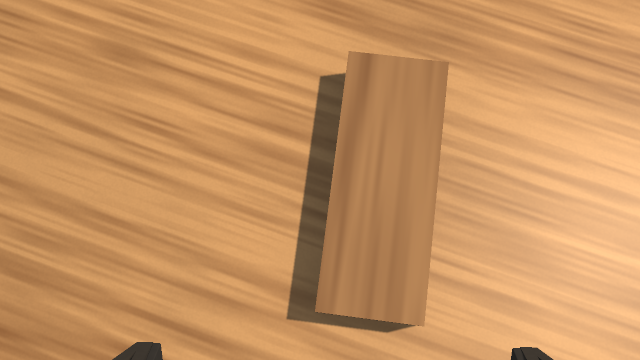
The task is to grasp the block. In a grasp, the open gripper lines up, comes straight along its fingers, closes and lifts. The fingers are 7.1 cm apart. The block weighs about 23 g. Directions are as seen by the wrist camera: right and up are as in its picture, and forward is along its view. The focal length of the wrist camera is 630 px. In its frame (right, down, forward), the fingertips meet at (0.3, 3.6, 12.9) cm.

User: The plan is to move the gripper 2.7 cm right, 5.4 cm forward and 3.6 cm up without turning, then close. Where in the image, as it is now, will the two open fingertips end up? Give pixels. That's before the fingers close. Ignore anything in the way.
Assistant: (300, 179) and (546, 180)

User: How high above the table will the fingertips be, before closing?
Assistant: 1.1 cm

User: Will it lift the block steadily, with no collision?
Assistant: Yes

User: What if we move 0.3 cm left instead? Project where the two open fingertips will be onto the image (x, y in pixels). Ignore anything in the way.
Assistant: (146, 353) and (493, 358)

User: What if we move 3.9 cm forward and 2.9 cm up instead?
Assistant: (198, 204) and (466, 206)

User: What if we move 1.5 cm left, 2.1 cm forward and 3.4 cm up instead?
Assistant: (120, 186) and (418, 188)
